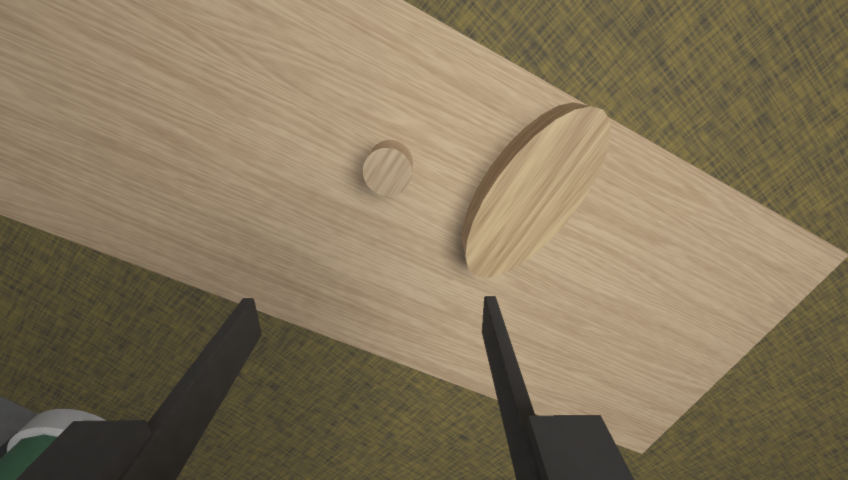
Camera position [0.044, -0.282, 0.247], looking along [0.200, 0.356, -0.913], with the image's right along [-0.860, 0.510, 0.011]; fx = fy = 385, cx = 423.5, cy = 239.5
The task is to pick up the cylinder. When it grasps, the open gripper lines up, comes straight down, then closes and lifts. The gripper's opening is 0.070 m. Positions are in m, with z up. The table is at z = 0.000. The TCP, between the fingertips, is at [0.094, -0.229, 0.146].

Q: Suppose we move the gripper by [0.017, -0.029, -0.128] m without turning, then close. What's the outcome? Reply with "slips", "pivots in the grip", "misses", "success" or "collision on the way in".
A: collision on the way in

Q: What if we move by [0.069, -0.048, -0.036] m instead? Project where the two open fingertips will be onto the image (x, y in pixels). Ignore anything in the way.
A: [76, 249] and [256, 247]

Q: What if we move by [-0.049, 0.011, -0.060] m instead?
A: [413, 205] and [571, 204]

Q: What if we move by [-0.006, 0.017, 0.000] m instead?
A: [309, 344] and [523, 342]

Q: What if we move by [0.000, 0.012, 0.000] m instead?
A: [283, 341] and [499, 339]

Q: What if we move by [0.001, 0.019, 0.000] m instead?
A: [294, 358] and [505, 356]

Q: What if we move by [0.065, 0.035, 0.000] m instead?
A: [188, 454] and [372, 452]

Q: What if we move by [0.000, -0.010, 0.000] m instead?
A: [237, 291] and [467, 289]

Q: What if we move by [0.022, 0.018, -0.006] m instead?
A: [252, 368] and [448, 366]
